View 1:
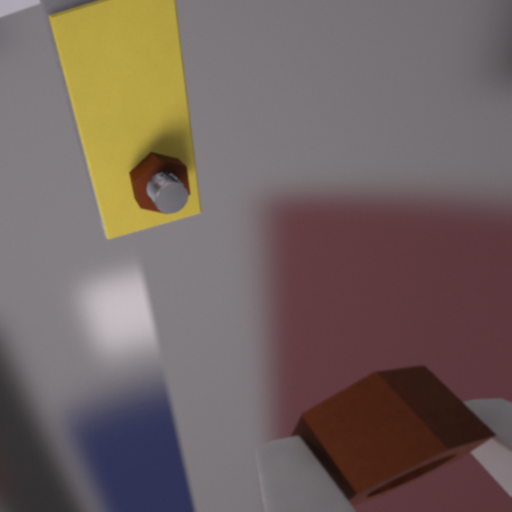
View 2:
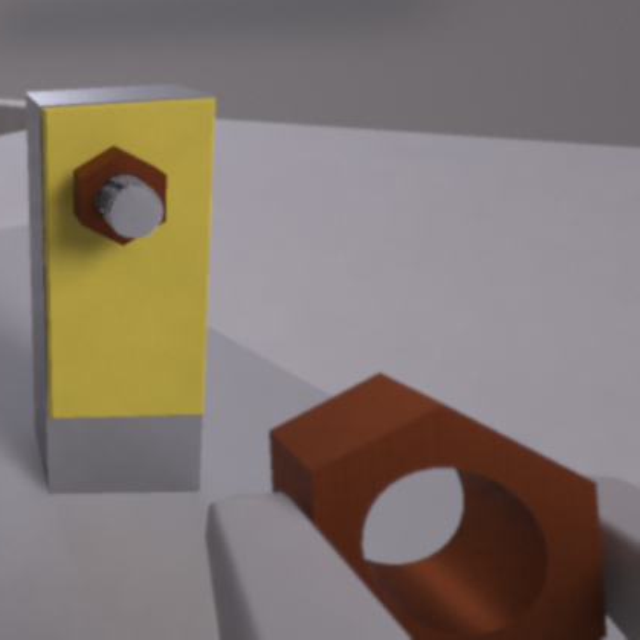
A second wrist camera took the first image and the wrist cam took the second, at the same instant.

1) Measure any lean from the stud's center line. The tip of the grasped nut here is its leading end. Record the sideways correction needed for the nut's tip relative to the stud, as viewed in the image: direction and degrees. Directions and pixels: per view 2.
Left, 8°
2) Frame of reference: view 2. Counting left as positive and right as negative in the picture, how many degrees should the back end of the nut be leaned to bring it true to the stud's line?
-8°
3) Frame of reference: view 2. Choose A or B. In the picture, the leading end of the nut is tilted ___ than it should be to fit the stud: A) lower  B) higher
A
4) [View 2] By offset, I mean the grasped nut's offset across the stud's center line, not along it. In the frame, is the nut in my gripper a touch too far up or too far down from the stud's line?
down
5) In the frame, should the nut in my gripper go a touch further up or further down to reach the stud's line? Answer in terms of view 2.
up
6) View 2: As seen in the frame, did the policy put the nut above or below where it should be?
Below
